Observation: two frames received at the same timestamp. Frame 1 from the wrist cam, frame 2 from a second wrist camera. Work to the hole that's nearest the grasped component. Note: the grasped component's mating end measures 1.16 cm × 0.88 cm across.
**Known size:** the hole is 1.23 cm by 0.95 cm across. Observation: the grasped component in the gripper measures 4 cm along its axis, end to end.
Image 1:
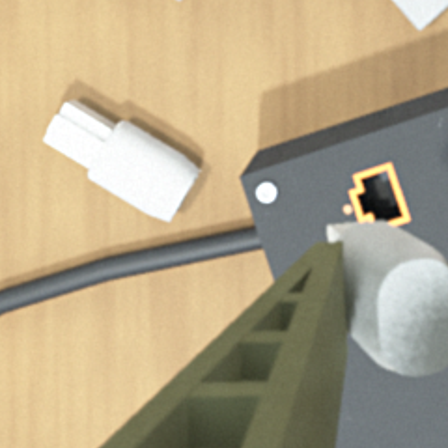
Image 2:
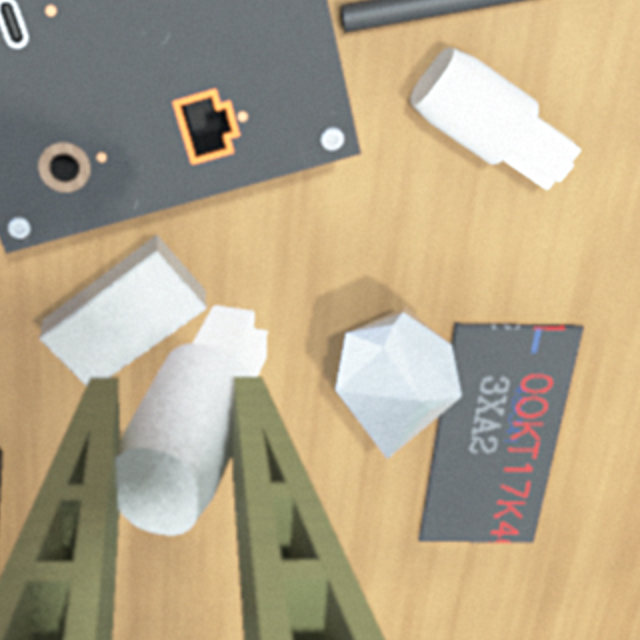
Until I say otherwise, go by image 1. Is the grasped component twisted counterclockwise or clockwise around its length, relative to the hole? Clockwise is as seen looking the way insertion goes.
clockwise

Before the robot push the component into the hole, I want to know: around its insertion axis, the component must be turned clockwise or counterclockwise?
Counterclockwise

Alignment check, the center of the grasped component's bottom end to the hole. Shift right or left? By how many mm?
right, 3.8 mm

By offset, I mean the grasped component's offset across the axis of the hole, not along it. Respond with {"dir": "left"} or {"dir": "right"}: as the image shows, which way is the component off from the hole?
{"dir": "left"}

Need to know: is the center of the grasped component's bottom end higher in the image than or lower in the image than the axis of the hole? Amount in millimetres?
higher, 9.4 mm

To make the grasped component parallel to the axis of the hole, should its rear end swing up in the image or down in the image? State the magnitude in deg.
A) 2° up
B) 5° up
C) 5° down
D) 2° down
C

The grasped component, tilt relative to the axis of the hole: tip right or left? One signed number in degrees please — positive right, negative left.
-18

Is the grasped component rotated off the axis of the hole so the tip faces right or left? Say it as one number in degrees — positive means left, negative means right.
18
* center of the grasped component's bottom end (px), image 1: x=347, y=257
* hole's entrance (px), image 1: x=381, y=197
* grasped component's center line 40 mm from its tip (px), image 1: x=421, y=317
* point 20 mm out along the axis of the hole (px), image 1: x=379, y=220
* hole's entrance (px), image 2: x=203, y=127
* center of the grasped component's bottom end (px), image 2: x=233, y=338
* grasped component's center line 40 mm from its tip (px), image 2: x=155, y=492
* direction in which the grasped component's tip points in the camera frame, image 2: [0.30, -0.57, 0.76]
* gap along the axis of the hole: 78.0 mm
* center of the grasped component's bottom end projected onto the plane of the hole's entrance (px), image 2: x=218, y=169
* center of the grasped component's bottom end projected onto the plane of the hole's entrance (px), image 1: x=366, y=159
